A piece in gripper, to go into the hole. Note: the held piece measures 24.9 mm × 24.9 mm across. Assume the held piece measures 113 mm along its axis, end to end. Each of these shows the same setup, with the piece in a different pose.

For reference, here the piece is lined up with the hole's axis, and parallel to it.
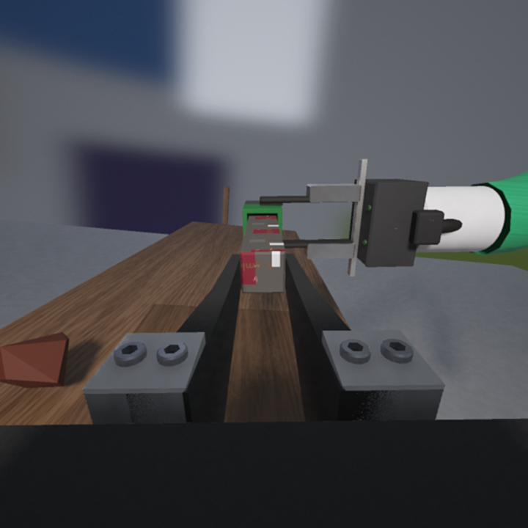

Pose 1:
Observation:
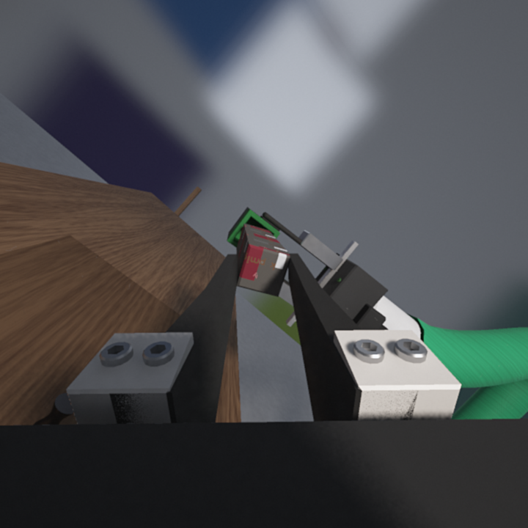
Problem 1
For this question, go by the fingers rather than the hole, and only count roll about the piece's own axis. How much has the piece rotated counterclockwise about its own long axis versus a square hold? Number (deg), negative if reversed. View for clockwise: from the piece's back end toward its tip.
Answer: -17.8
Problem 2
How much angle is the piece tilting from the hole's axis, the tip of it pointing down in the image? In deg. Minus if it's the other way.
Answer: 0.0
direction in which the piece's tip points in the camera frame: [-0.10, -0.24, 0.96]

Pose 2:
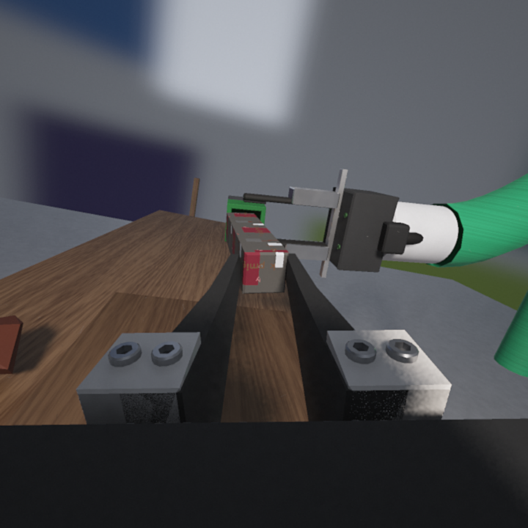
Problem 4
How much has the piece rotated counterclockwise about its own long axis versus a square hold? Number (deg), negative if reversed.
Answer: -5.0
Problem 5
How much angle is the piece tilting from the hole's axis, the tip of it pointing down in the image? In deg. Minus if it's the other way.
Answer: -1.0
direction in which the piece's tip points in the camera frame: [-0.21, -0.36, 0.91]

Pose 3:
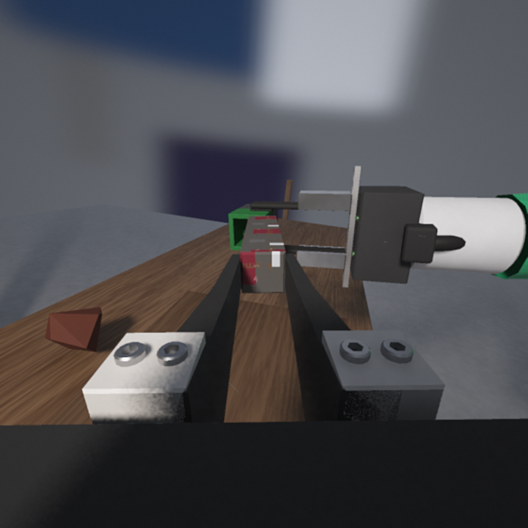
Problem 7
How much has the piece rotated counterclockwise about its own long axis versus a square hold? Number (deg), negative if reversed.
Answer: 0.0
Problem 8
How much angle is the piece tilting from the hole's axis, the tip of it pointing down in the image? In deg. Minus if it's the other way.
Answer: 1.6
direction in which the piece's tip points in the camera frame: [-0.01, -0.34, 0.94]

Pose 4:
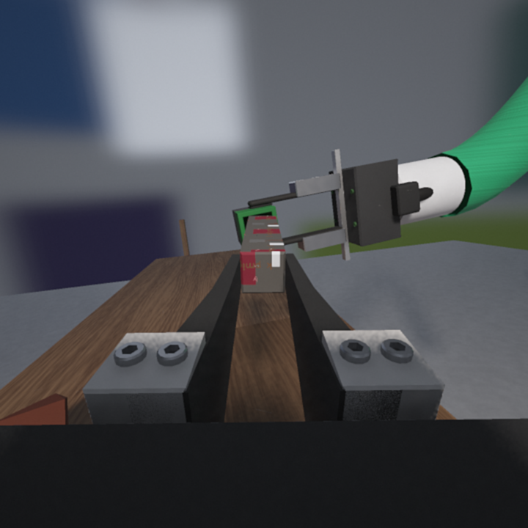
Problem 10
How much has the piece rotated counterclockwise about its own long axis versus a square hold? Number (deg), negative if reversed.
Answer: 0.0
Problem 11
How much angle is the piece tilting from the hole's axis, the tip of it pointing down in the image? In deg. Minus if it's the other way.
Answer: -5.6
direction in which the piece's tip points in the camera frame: [-0.01, -0.34, 0.94]

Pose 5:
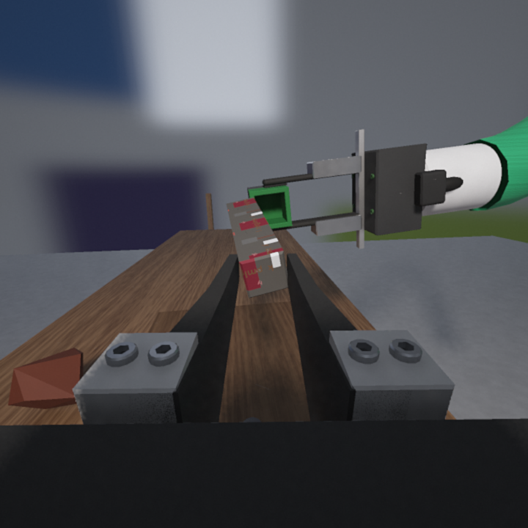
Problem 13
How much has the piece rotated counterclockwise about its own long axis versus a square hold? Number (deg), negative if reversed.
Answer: 10.2
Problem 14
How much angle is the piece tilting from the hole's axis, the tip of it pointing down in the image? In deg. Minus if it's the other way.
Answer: -9.4
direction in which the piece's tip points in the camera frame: [-0.18, -0.47, 0.86]

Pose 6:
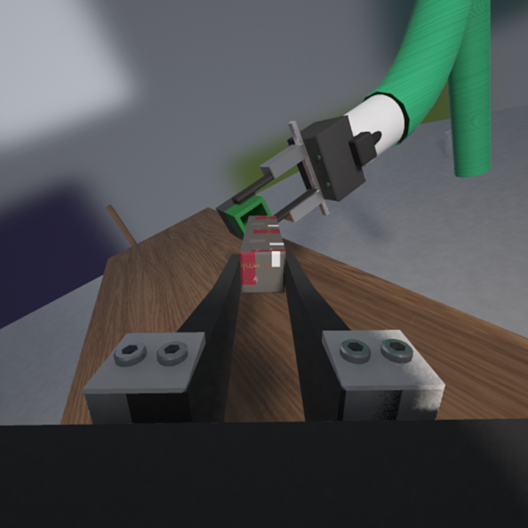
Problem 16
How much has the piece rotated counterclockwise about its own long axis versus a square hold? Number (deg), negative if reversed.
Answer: 0.0
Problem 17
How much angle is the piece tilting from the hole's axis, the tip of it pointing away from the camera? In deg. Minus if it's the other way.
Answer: 24.1
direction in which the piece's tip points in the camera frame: [-0.01, -0.34, 0.94]
